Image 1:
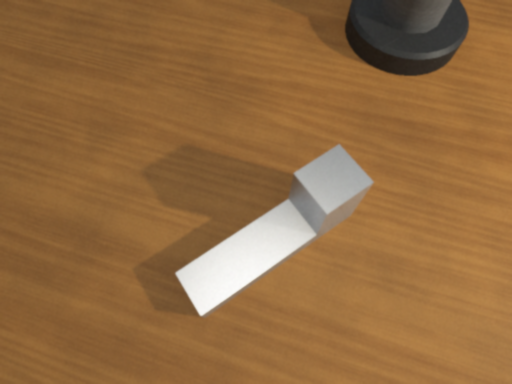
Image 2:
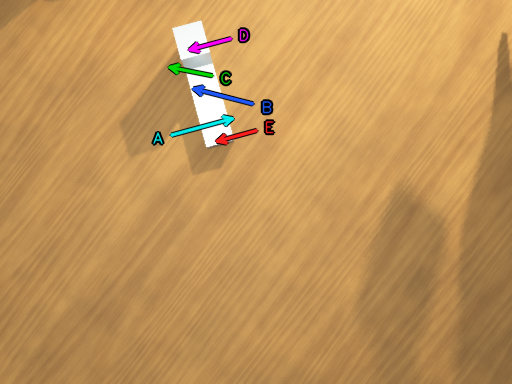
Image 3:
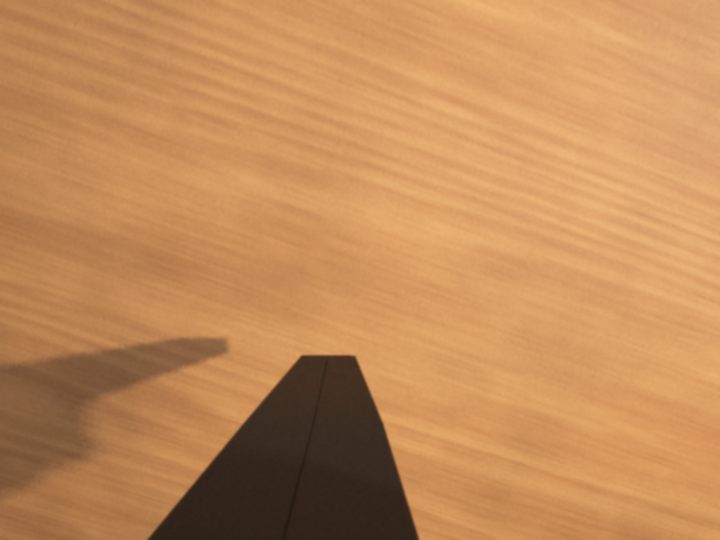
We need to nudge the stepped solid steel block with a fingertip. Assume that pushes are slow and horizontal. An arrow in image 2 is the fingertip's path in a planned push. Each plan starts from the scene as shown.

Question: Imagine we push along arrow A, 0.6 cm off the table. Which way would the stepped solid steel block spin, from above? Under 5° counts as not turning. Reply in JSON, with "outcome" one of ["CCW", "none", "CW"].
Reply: {"outcome": "CCW"}

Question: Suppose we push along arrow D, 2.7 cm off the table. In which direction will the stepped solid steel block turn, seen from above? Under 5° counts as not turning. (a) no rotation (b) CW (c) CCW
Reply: c
